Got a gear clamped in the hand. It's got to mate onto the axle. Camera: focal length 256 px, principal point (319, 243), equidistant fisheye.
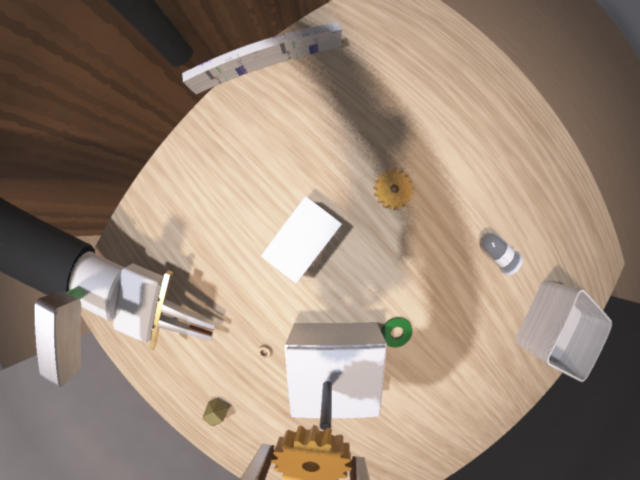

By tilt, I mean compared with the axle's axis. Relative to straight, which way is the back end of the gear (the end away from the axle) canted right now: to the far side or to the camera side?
Camera side
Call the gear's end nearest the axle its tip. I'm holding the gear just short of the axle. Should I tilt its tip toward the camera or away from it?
Toward the camera.
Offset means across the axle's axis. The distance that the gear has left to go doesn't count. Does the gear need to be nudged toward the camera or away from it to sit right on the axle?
Away from it
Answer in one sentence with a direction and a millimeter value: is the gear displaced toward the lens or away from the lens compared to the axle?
It is displaced 18.7 mm toward the lens.
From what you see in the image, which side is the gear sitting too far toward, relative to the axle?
The left
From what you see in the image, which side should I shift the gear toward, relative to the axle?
The right
